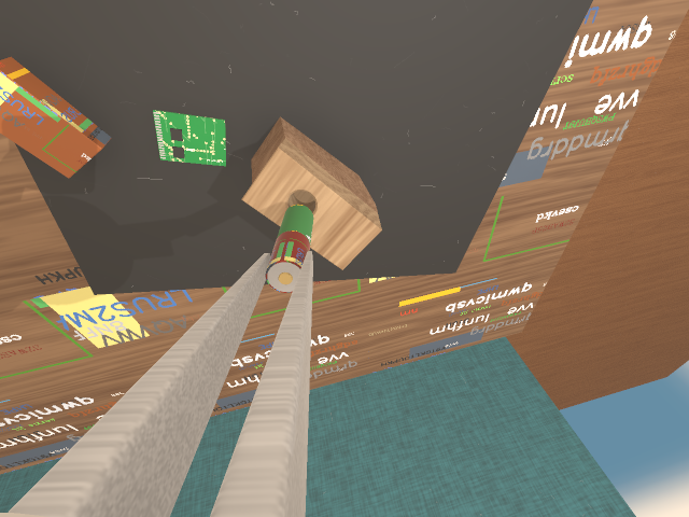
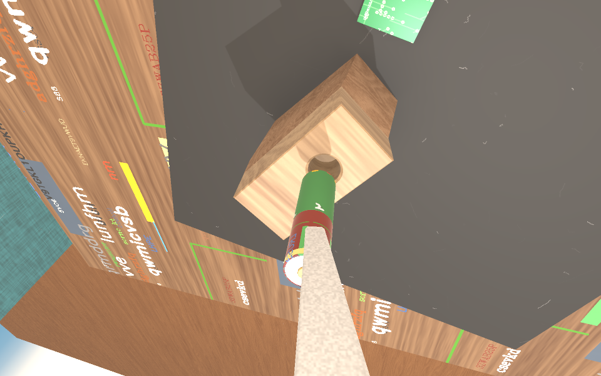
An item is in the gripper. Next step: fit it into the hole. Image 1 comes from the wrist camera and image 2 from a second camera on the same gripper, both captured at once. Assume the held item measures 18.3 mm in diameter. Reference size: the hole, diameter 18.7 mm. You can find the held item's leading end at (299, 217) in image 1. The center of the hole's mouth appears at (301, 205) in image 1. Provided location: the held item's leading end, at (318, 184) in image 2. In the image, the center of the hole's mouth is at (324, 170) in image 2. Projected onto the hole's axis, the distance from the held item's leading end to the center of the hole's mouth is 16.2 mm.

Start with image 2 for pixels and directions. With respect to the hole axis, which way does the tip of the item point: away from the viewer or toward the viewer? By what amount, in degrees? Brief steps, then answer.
Tip at (318, 184)
30 mm back along its center line: (313, 218)
If it were straight, that would be at (315, 217)
The difference has a component of 1.0 px away from the viewer
At about 1.74 px/mm, that's 1.0 / 1.74 = 0.6 mm
Its rear end leans asin(0.6 / 30) = 1° that way, so its tip points toward the viewer
Final answer: 1° toward
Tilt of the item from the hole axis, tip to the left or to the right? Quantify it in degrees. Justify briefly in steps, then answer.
Tip at (318, 184)
30 mm back along its center line: (313, 218)
If it were straight, that would be at (315, 217)
The difference has a component of 1.3 px to the left
At about 2.14 px/mm, that's 1.3 / 2.14 = 0.6 mm
Its rear end leans asin(0.6 / 30) = 1° that way, so its tip points to the right
Final answer: 1° right
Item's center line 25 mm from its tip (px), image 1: (295, 236)
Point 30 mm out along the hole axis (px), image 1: (296, 223)
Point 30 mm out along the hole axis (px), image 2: (321, 199)
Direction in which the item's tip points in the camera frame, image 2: [0.13, -0.53, 0.84]
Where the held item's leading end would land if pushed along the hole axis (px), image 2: (320, 170)
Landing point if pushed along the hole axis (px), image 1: (301, 208)
